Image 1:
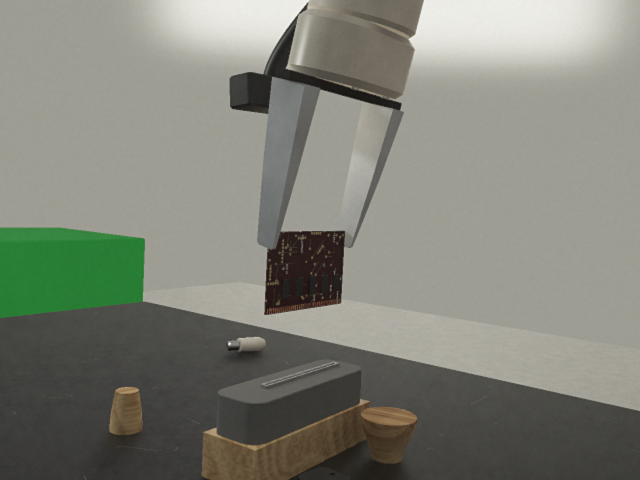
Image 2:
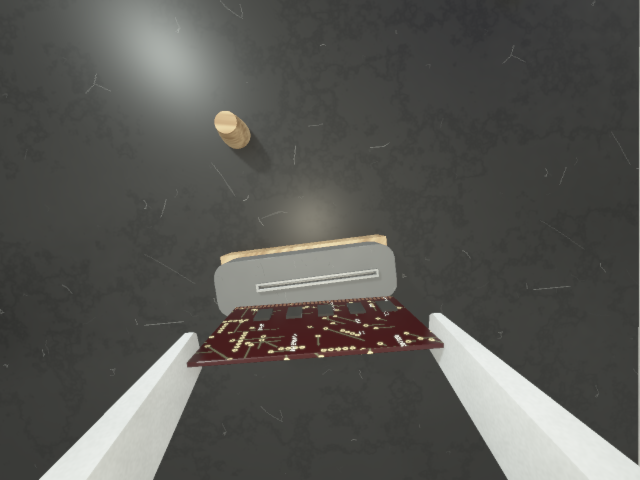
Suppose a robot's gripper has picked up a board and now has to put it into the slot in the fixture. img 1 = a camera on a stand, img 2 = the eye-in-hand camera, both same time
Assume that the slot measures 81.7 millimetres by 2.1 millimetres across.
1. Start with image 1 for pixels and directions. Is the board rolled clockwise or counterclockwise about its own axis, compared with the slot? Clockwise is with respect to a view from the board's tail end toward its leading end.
clockwise
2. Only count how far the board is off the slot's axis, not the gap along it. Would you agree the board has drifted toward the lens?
Yes
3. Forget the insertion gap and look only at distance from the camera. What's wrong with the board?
Too close to the camera.
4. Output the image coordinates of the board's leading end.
(305, 308)
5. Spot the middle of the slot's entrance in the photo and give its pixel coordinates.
(302, 372)
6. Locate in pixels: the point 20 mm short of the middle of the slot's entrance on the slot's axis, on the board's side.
(304, 345)
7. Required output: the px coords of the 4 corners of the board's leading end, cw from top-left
(266, 314), (337, 303), (339, 303), (267, 315)
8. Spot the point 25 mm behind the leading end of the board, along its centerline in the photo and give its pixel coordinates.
(307, 273)
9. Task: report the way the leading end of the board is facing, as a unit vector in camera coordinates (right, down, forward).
[-0.05, 1.00, 0.06]
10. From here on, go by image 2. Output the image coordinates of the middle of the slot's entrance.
(317, 280)
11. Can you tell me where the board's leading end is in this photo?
(314, 302)
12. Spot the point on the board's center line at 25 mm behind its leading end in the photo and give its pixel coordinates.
(315, 320)
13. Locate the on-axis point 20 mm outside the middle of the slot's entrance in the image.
(318, 287)
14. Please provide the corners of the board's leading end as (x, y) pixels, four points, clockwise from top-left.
(239, 306), (388, 296), (389, 299), (239, 309)
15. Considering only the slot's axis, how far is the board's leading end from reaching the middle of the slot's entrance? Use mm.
46.3 mm
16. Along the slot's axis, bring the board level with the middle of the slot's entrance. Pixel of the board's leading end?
(314, 282)
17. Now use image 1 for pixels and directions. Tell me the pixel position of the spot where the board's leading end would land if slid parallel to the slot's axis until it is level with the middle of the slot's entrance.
(301, 373)
